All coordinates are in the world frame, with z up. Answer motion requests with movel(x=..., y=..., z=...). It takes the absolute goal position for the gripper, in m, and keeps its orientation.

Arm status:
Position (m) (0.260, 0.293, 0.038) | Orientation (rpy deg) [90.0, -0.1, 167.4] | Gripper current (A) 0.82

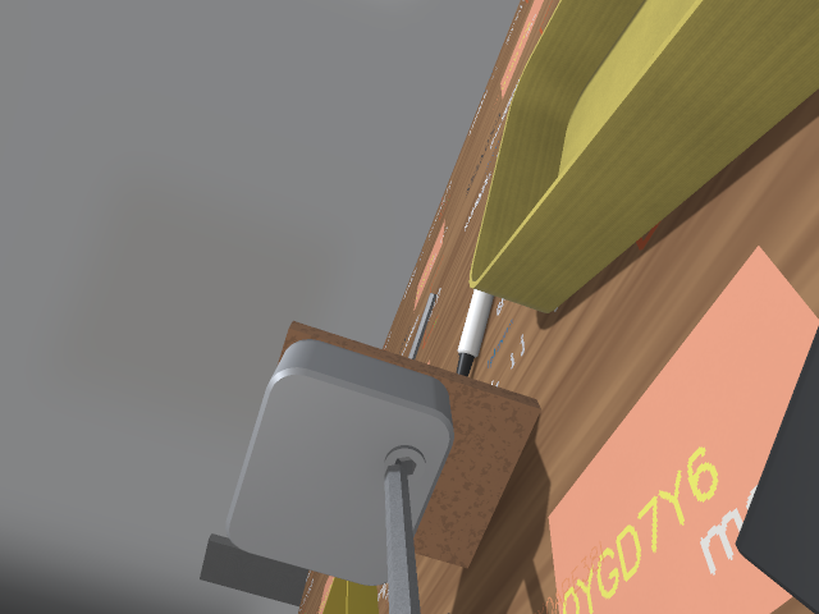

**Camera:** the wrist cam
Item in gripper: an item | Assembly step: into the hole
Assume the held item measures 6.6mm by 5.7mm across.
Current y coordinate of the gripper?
0.293

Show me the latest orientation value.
[90.0, -0.1, 167.4]
